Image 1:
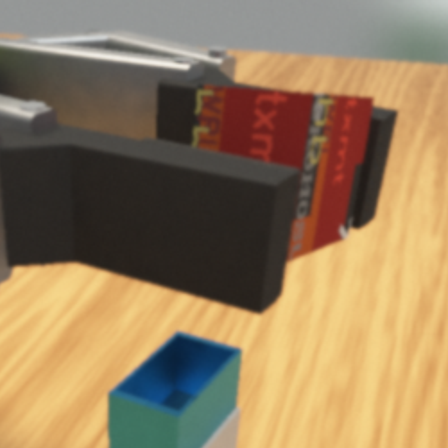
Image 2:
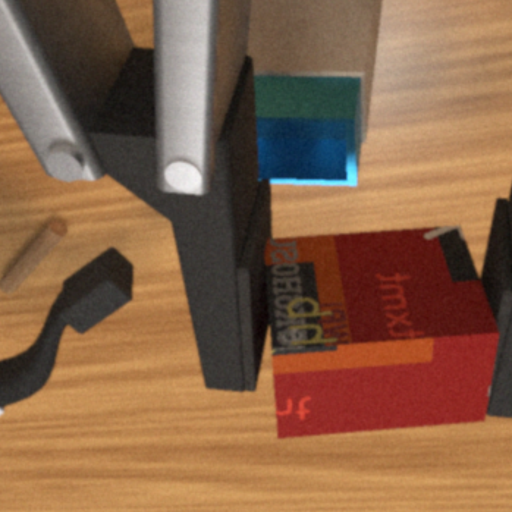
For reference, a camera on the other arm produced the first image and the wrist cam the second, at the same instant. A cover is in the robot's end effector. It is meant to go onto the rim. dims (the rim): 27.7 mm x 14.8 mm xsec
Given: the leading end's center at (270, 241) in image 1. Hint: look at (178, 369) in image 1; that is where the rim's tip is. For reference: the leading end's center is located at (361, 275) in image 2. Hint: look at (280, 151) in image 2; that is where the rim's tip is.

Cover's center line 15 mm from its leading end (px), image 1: (282, 155)
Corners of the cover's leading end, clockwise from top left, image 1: (182, 244), (257, 224), (348, 238), (287, 263)
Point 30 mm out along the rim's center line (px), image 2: (253, 262)
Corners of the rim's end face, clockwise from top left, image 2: (200, 115), (354, 118), (356, 185), (211, 181)
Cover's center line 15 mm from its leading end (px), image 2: (374, 338)
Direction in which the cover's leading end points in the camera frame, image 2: [-0.09, -0.63, 0.77]
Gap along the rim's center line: 2.22 cm
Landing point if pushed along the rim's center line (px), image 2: (369, 194)
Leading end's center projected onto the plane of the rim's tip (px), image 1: (257, 346)

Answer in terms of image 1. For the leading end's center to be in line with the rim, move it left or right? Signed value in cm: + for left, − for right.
1.50

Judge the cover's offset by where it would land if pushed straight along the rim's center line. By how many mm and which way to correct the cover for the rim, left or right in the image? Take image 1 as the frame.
15.0 mm left

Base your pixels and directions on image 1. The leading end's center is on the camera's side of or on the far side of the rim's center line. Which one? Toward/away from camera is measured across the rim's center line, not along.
Far side

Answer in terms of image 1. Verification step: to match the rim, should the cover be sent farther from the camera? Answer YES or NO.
NO

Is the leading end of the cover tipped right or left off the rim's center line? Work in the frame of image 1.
Left

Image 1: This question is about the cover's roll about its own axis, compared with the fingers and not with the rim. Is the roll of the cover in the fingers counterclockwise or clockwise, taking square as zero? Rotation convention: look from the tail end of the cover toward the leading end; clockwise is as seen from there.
Counterclockwise

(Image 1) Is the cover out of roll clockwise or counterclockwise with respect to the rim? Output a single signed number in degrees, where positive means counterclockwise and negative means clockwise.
-2

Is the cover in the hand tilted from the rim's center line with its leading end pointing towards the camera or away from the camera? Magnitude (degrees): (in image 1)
12 degrees towards

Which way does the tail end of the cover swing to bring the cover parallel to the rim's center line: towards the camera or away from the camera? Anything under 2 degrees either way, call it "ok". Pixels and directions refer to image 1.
Towards
